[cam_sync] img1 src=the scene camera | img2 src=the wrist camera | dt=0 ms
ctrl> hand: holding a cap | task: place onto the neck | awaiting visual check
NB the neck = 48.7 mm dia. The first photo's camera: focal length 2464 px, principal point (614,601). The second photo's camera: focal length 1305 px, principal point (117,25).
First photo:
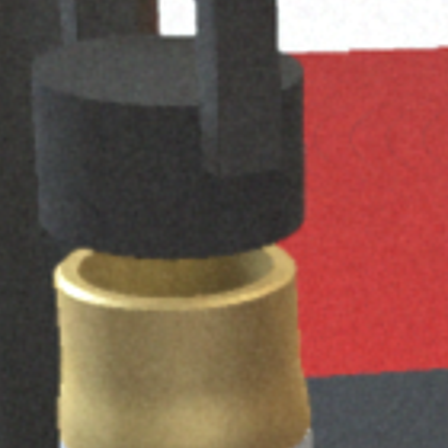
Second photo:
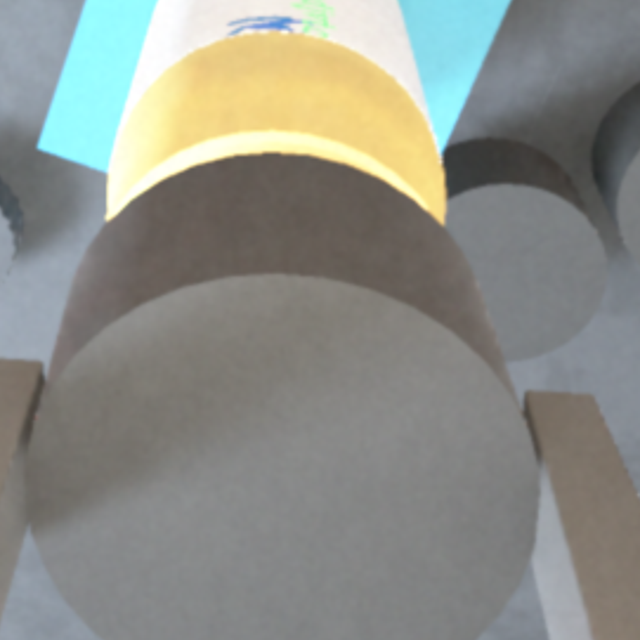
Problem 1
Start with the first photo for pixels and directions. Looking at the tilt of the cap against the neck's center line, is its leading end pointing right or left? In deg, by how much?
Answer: left, 2°
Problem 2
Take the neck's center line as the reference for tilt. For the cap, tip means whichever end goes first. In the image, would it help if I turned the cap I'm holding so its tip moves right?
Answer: Yes
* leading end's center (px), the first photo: (173,216)
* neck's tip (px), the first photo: (176,265)
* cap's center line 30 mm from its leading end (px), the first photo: (168,71)
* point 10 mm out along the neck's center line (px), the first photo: (173,218)
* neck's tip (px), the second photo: (272,302)
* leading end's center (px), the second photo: (272,344)
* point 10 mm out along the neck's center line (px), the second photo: (271,343)
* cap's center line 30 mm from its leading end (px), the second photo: (277,499)
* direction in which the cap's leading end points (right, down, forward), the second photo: [0.10, -0.30, 0.95]
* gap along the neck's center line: 10.4 mm
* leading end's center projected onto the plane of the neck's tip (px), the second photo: (273,302)
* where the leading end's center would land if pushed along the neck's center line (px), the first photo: (176,265)
